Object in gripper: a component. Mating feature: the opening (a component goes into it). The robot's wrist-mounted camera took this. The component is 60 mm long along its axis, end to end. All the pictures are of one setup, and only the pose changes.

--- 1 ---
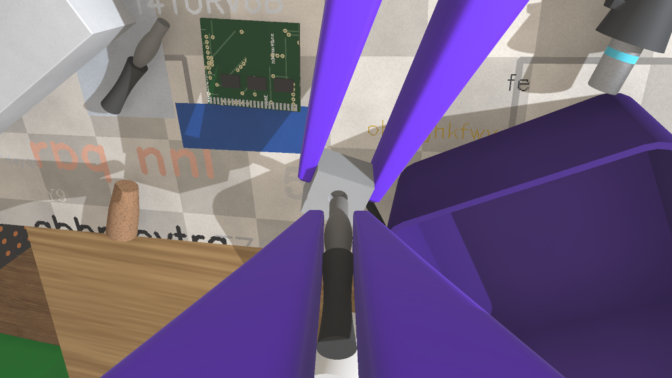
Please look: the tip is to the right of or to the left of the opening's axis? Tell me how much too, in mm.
Right, 0.3 mm

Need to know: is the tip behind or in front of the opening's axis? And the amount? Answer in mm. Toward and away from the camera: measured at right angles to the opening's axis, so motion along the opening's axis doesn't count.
In front, 6.5 mm
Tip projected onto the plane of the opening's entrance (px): (339, 184)
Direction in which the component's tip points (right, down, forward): [0.02, -0.63, 0.78]

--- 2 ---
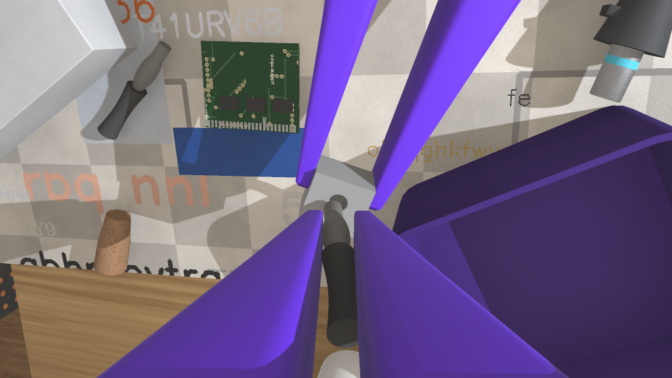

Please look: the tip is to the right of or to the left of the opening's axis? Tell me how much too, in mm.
Left, 1.8 mm

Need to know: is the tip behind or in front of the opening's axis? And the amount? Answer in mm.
Behind, 0.1 mm
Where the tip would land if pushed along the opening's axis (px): (332, 203)
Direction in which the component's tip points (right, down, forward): [-0.06, -0.52, 0.85]

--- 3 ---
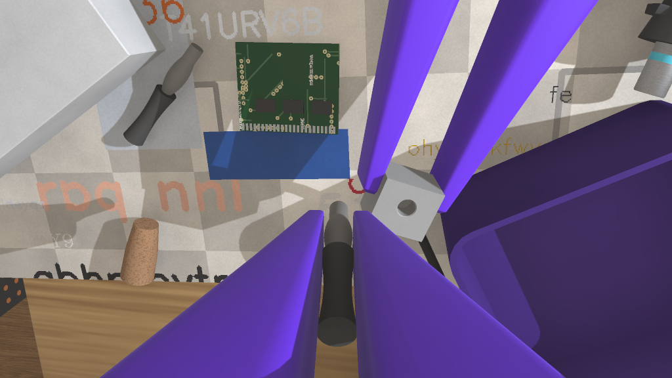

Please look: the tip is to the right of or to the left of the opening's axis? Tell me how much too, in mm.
Left, 23.9 mm

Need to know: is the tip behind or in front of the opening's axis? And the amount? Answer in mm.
In front, 8.2 mm
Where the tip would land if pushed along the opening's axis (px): (338, 207)
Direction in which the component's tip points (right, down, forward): [0.02, -0.51, 0.86]

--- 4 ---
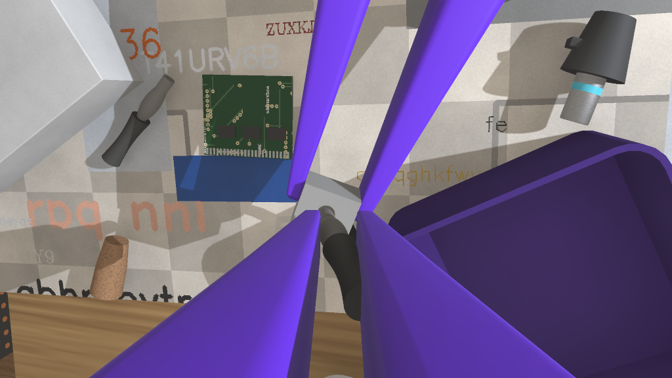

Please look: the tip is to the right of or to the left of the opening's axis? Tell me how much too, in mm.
Left, 0.3 mm

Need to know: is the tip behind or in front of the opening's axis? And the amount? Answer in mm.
In front, 4.0 mm
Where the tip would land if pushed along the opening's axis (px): (325, 204)
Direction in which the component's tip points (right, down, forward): [-0.19, -0.32, 0.93]

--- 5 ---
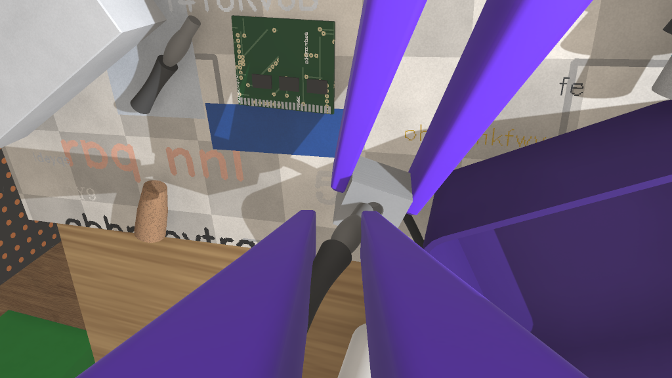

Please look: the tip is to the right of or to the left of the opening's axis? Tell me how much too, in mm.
Left, 2.9 mm

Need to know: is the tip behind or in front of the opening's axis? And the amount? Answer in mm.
In front, 0.7 mm
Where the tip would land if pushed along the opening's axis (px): (365, 208)
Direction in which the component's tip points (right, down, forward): [0.39, -0.46, 0.80]

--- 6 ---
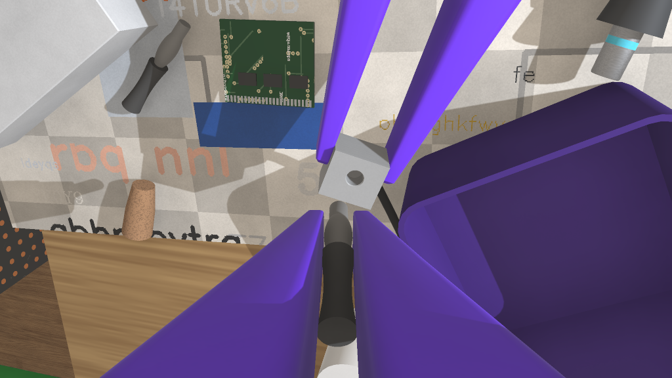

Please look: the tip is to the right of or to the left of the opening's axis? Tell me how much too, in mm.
Left, 6.3 mm

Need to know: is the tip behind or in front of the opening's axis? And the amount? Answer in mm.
In front, 0.2 mm
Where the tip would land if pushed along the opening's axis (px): (339, 178)
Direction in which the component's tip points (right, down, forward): [0.02, -0.51, 0.86]

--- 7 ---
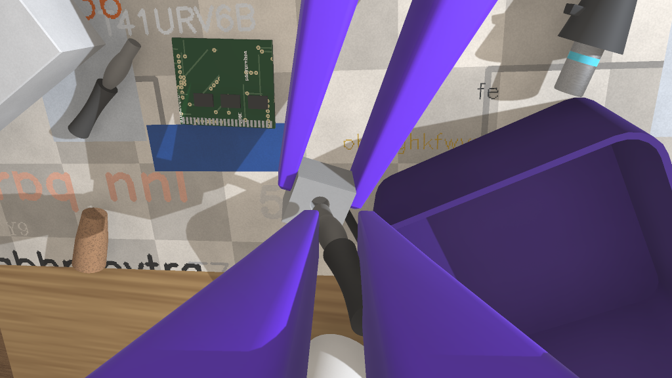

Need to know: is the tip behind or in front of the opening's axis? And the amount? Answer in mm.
In front, 2.8 mm
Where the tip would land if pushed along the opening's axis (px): (319, 198)
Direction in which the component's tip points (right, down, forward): [-0.24, -0.43, 0.87]

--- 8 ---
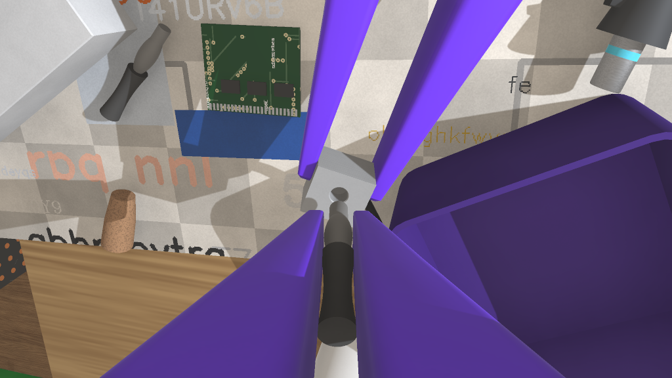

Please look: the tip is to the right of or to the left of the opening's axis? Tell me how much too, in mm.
0.0 mm

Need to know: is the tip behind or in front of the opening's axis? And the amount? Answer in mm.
0.0 mm
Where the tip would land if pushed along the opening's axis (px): (338, 195)
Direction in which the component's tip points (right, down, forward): [0.02, -0.51, 0.86]
